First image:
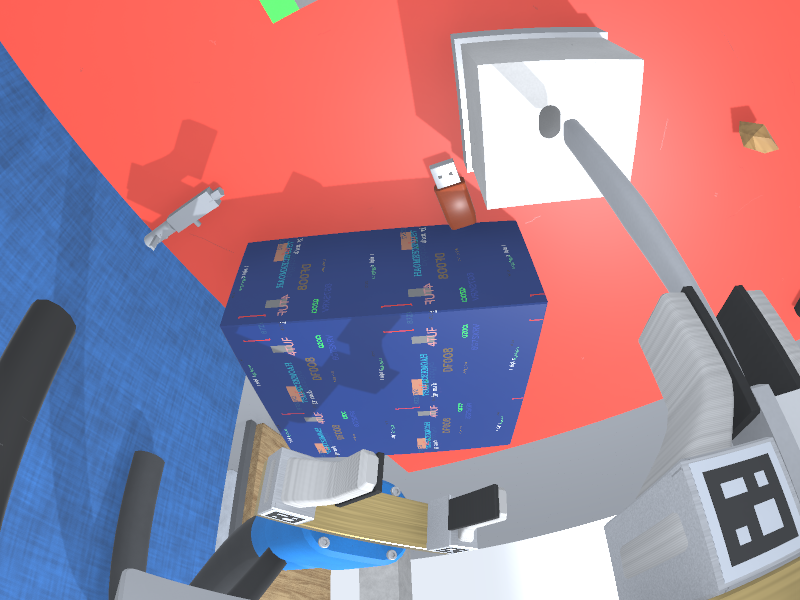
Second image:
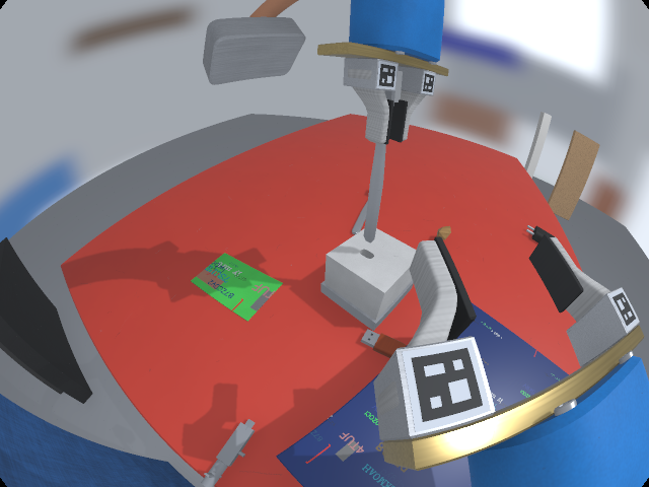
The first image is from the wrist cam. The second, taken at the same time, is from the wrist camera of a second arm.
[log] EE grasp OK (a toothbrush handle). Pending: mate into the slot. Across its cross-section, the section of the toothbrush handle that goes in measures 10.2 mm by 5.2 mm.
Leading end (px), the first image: [567, 128]
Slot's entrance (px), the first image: [549, 122]
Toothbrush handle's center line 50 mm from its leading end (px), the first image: [629, 206]
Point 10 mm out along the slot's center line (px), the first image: [558, 132]
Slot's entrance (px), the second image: [366, 253]
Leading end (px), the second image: [368, 240]
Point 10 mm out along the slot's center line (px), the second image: [368, 244]
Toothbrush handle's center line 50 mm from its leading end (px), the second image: [376, 186]
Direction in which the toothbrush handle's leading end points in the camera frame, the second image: [-0.01, 0.77, 0.64]
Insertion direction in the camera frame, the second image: [-0.03, 0.77, 0.63]
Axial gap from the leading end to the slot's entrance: 11 mm
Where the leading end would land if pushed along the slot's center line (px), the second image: [366, 251]
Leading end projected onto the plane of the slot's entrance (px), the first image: [557, 115]
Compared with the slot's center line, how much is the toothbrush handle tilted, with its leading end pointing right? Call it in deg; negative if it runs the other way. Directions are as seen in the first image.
1
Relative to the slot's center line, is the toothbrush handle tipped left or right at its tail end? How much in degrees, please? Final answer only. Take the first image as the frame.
Left, 1°
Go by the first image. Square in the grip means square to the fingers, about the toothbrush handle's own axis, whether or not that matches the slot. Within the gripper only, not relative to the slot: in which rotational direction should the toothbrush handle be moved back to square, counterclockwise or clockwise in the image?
Clockwise
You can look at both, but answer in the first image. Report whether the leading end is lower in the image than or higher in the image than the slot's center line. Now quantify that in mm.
Higher, 3 mm
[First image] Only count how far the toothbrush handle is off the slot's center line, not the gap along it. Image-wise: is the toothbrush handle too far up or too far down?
Too far up
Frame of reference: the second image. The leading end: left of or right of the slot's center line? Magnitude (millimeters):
Left, 1 mm
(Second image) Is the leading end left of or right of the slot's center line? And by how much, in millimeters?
Left, 1 mm
